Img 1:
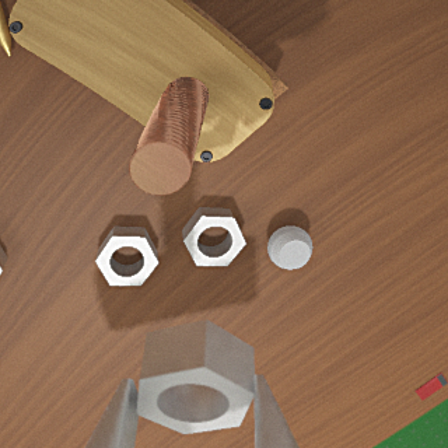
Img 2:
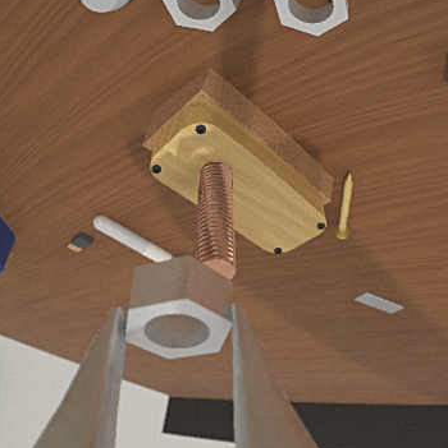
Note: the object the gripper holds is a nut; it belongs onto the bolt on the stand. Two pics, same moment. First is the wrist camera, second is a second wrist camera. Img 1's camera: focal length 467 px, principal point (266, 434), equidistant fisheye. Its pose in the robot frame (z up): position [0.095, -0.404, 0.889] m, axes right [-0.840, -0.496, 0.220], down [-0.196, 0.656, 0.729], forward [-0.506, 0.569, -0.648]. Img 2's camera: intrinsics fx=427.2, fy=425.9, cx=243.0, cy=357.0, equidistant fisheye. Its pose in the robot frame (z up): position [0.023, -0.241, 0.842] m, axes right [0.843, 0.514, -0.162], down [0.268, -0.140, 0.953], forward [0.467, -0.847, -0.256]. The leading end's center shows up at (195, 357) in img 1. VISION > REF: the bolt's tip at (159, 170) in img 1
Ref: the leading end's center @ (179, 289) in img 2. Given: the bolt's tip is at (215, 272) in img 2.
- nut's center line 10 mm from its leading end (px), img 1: (193, 391)
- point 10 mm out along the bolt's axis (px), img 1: (152, 189)
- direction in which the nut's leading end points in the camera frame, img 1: [-0.03, -0.88, 0.47]
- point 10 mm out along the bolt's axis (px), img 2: (215, 294)
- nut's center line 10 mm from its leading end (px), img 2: (177, 320)
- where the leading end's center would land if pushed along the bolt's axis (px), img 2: (184, 207)
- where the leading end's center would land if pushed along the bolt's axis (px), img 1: (204, 274)
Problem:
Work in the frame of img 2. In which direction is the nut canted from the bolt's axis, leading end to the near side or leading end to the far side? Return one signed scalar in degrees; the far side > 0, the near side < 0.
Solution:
2
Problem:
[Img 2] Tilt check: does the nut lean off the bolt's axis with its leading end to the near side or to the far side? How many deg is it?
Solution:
far side, 2 degrees
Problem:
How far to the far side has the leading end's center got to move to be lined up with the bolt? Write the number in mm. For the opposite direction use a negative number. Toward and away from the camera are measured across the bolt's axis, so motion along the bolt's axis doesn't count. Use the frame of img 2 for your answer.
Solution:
34
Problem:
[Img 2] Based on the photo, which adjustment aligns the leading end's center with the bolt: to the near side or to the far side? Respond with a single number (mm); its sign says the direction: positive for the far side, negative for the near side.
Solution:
34
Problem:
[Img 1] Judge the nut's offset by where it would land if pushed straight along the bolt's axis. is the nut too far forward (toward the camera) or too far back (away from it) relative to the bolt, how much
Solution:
too far back, 32 mm
